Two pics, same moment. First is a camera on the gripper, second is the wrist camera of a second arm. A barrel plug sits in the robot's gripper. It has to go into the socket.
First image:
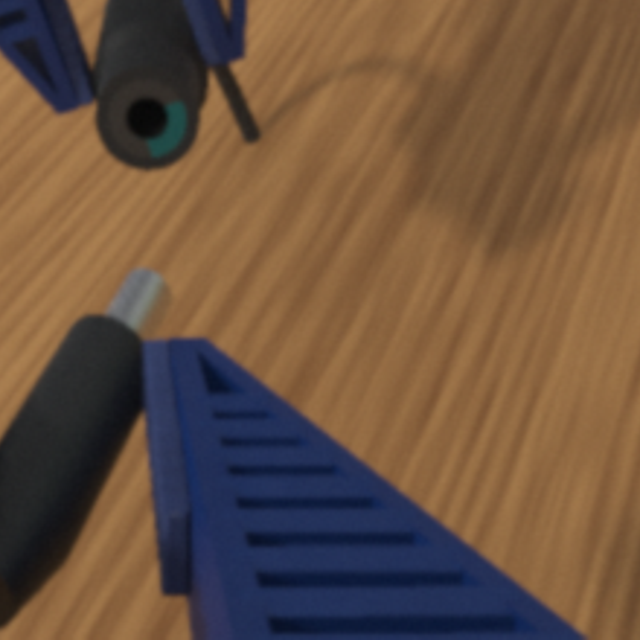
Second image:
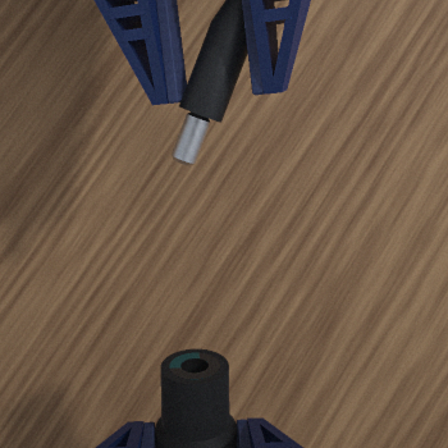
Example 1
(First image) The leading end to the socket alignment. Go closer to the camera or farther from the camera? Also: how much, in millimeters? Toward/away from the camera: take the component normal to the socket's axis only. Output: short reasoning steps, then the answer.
The first image: leading end at (151, 287), socket at (147, 118)
The second image: leading end at (181, 162), socket at (194, 365)
Let g be the gap along the axis, d the offset away from the first image's camera, and s the offset to the right in the first image
s ≈ 1.8 mm
In the first image it looks 16.4 mm out along the axis: 0.39 g + 0.92 d - 0.01 s = 16.4
In the second image it looks 39.1 mm out along the axis: 0.88 g + 0.43 d + 0.18 s = 39.1
Solving: g = 44.6 mm, d = -1.1 mm
Answer: Farther, 1.1 mm
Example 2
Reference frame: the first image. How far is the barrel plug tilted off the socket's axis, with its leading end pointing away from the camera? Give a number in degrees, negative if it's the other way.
-10
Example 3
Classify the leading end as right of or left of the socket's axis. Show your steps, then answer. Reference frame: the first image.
Leading end at (151, 287), socket at (147, 118)
Gap along the axis ≈ 44.4 mm
Pushed straight in, it lands at (160, 112)
Its miss has a component of 13.0 px right
Scale that way ≈ 7.12 px/mm
Offset = 13.0 / 7.12 = 1.8 mm
Answer: Right
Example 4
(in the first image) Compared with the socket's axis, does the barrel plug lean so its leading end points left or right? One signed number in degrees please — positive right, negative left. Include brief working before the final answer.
Leading end at (151, 287)
30 mm back along its center line: (21, 517)
If it were straight, that would be at (140, 489)
The difference has a component of 118.6 px left
At about 11.98 px/mm, that's 118.6 / 11.98 = 9.9 mm
Its back end leans asin(9.9 / 30) = 19° that way, so its leading end points right
Answer: 19
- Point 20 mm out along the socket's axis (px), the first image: (142, 185)
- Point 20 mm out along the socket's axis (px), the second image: (193, 274)
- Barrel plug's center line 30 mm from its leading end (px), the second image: (231, 31)
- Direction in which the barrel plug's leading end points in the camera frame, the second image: [-0.36, 0.93, 0.00]
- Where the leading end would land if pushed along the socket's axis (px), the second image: (185, 366)
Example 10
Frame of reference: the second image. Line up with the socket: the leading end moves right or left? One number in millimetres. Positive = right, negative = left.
2.1
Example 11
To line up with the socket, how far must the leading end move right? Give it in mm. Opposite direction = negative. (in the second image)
2.1
